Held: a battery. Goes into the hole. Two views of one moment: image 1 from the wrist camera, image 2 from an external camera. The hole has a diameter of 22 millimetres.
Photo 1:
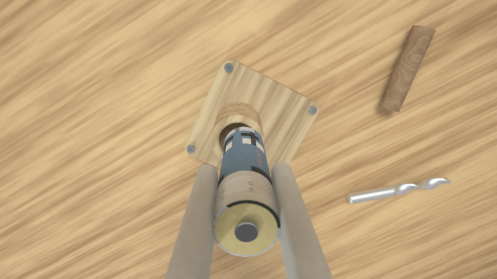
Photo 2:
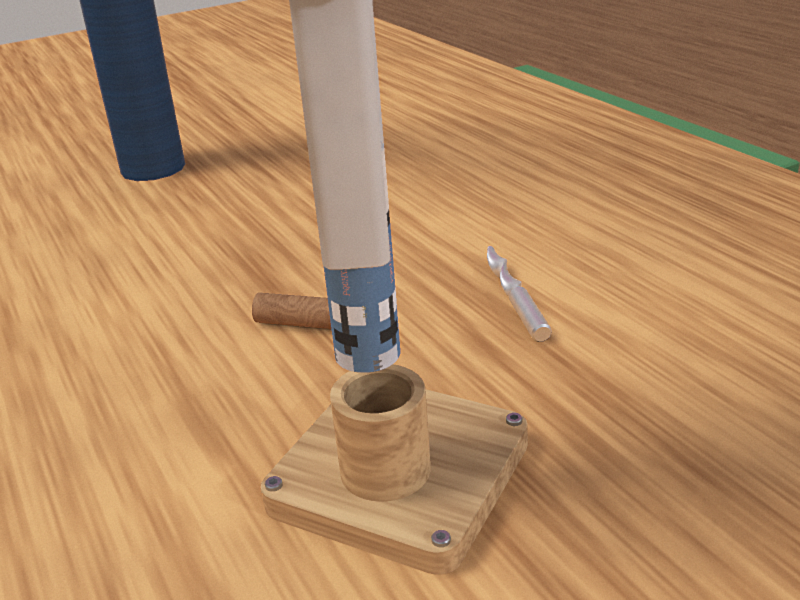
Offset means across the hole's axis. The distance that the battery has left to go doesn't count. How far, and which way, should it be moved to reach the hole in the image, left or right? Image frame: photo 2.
2 mm right

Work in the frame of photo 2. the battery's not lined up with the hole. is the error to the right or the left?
to the left

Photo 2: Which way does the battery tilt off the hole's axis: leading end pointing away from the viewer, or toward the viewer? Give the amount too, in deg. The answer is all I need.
0.0°

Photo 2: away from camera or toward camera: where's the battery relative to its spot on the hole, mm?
away from camera, 3 mm

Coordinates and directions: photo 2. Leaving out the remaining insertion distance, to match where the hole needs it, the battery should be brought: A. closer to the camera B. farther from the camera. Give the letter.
A
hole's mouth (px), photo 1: [237, 141]
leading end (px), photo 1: [243, 145]
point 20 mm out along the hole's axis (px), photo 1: [237, 155]
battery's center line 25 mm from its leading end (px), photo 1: [244, 165]
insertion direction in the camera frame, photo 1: [-0.03, -0.35, 0.94]
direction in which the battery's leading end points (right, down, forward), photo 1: [-0.03, -0.35, 0.94]
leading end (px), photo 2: [367, 354]
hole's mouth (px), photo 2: [377, 390]
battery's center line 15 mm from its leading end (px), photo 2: [363, 314]
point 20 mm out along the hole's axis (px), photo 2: [372, 338]
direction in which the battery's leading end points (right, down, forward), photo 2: [0.07, 0.86, 0.51]
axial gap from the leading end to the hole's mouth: 12 mm
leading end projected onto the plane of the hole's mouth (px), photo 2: [370, 384]
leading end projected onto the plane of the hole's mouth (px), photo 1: [243, 137]
